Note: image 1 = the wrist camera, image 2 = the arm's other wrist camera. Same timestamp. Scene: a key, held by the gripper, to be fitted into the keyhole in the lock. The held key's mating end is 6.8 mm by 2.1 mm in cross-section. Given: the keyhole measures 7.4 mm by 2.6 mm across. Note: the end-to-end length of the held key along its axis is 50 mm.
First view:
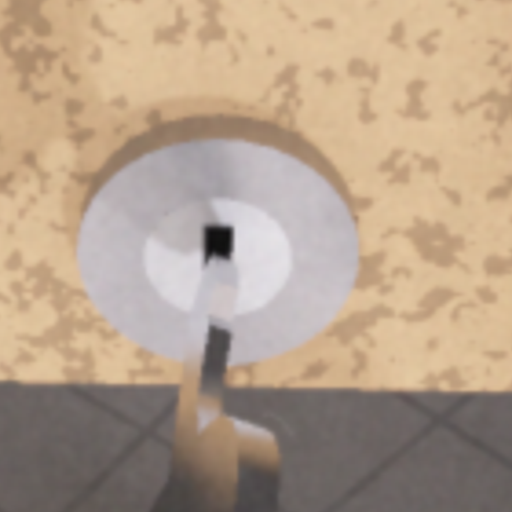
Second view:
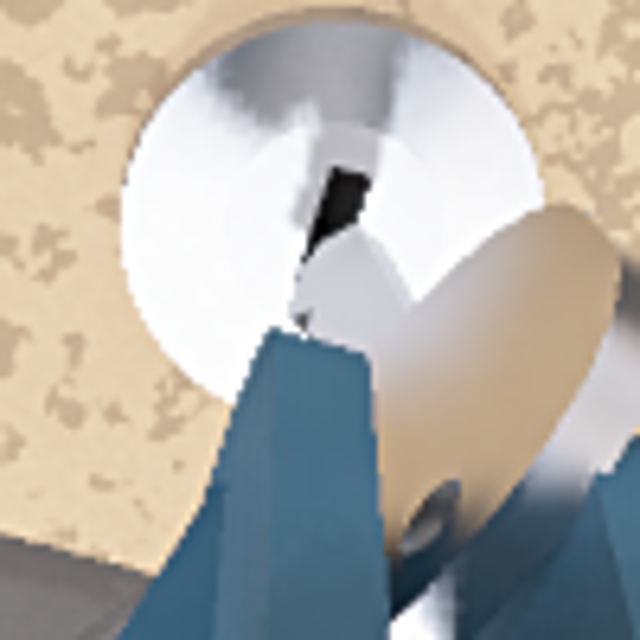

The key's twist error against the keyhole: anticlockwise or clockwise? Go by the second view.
The twist error is clockwise.
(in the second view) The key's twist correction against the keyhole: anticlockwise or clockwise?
The twist correction is anticlockwise.
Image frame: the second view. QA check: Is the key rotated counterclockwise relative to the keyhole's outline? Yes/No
No
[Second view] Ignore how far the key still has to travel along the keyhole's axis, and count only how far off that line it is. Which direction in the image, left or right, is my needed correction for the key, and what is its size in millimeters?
Right, 0.8 mm
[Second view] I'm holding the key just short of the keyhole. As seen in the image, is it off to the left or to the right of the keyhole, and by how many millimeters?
To the left, 0.8 mm
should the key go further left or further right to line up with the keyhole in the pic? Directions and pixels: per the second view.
further right
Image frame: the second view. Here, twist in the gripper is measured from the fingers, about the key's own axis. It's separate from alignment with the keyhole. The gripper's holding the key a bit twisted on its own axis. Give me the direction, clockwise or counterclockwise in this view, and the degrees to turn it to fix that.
Counterclockwise, 22°
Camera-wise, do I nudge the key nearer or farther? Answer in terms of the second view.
nearer
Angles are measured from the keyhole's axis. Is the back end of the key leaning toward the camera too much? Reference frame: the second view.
Yes
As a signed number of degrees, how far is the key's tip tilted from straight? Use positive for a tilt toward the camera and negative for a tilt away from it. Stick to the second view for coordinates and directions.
-3°
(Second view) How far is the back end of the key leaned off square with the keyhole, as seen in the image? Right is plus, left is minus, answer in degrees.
5°
